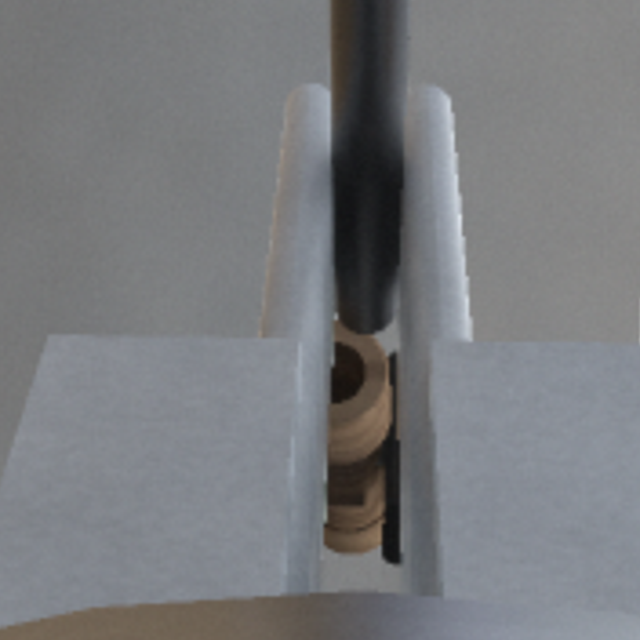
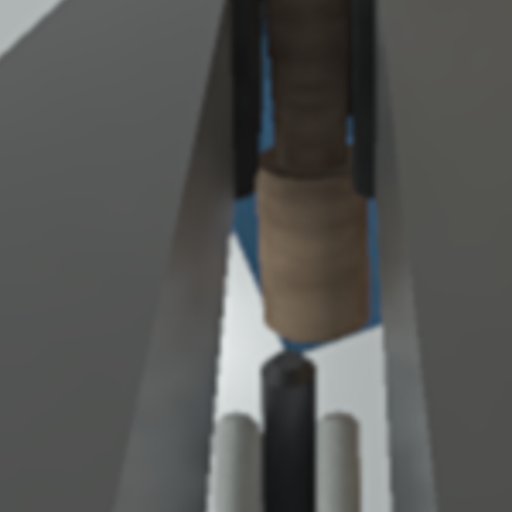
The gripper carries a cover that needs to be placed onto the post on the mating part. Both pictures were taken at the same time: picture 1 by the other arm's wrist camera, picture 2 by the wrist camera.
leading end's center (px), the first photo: (334, 372)
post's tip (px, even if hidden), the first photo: (365, 311)
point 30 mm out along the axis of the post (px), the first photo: (363, 432)
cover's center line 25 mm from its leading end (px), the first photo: (342, 438)
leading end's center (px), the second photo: (316, 317)
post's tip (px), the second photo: (288, 359)
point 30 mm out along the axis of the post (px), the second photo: (284, 59)
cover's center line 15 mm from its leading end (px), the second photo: (311, 157)
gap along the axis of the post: 6.5 mm
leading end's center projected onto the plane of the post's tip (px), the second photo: (317, 380)
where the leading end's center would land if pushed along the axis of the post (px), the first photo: (333, 344)

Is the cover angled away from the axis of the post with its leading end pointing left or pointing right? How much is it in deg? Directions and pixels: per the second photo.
1 degree right

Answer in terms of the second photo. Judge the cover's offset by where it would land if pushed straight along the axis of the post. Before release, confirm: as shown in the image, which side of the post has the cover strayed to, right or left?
Right

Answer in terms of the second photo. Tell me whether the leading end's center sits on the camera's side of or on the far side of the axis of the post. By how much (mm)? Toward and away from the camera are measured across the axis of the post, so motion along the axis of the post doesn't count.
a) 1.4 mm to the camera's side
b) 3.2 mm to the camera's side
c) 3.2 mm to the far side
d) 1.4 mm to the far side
b

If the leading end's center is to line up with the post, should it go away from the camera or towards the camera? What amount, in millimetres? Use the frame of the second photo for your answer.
3.2 mm away

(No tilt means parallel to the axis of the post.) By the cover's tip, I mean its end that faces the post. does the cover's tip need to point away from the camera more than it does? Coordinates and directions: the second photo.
yes

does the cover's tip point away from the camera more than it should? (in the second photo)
no
